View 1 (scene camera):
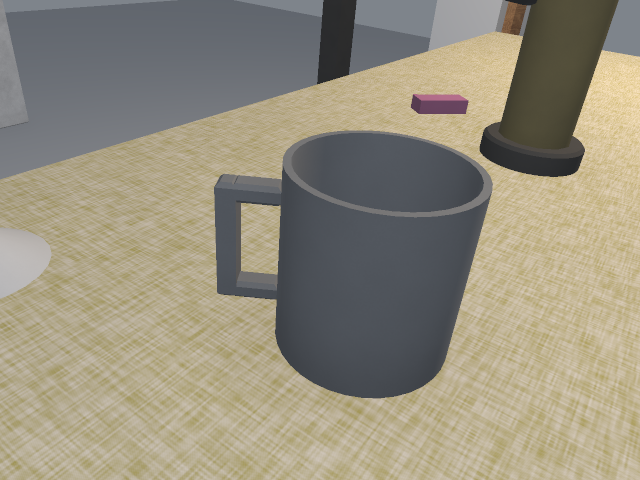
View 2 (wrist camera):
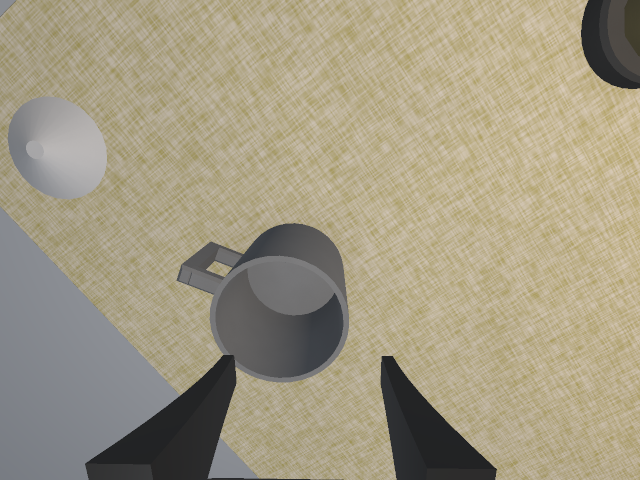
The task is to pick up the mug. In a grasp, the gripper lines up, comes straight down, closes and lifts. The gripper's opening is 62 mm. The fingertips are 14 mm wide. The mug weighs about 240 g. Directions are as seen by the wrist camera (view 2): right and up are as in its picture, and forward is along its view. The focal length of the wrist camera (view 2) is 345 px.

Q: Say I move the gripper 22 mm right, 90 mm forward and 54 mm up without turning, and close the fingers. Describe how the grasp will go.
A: A finger hits the mug on the way in.

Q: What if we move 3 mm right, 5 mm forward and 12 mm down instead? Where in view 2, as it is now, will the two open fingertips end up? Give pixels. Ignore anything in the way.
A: (245, 392) and (386, 393)

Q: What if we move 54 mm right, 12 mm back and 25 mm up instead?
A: (366, 317) and (526, 317)

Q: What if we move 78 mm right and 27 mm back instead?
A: (439, 397) and (622, 399)

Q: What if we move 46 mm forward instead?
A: (255, 337) and (366, 338)
